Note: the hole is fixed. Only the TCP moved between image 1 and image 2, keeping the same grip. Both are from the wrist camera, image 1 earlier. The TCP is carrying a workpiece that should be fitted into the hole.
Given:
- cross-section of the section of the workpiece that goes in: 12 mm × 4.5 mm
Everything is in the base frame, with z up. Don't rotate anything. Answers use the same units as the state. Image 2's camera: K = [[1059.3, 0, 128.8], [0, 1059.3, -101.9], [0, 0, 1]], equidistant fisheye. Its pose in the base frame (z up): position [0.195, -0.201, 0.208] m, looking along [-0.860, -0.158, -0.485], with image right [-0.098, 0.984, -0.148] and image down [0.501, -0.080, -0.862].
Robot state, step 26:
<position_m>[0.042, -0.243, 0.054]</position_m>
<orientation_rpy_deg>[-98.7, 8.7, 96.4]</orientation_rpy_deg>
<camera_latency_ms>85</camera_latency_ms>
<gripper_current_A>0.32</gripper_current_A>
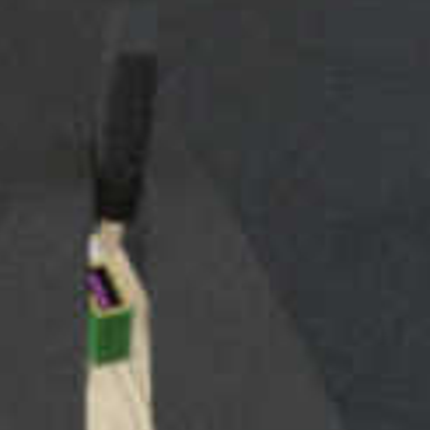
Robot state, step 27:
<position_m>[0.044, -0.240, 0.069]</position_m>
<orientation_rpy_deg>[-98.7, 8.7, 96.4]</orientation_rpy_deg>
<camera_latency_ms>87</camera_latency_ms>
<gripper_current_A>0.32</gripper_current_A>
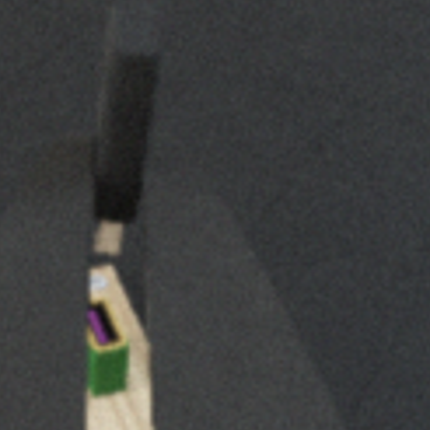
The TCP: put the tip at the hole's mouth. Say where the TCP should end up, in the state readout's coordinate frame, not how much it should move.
[0.049, -0.245, 0.044]
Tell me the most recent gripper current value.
0.32 A
